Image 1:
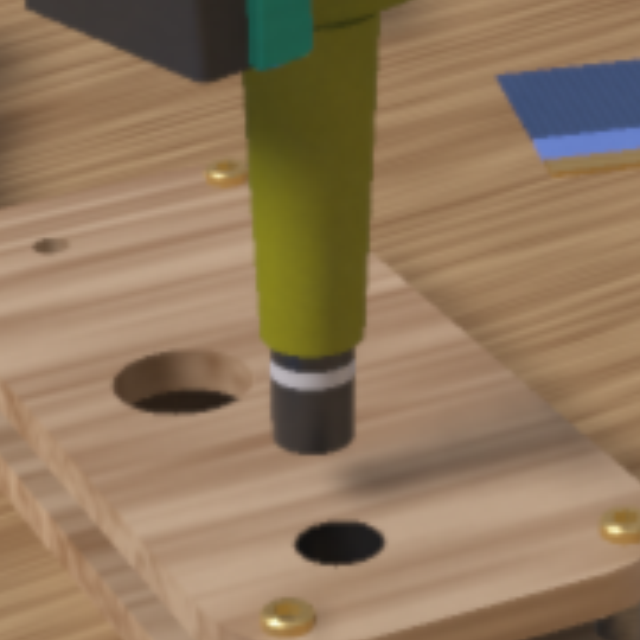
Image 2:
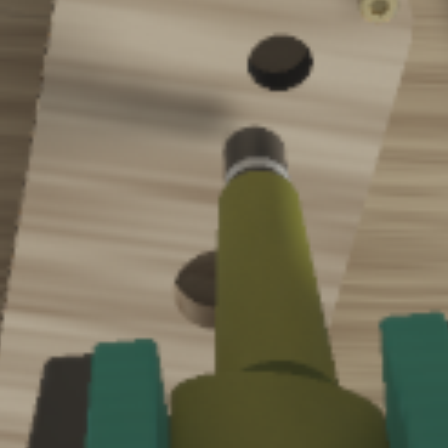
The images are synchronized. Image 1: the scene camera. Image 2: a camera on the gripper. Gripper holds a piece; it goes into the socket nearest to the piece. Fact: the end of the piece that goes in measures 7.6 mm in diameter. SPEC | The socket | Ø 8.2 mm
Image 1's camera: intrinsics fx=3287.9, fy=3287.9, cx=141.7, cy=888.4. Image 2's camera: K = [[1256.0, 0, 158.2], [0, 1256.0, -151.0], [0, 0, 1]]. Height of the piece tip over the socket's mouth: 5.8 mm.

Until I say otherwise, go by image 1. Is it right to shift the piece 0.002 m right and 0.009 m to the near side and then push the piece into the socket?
Yes. It's already straight, so go ahead.
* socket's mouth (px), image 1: (339, 543)
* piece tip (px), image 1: (313, 437)
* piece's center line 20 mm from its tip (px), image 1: (311, 230)
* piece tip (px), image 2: (253, 151)
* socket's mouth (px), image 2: (280, 63)
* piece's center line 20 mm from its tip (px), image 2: (264, 263)
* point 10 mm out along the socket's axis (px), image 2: (289, 109)
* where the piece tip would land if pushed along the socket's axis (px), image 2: (249, 123)
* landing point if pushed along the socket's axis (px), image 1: (315, 493)
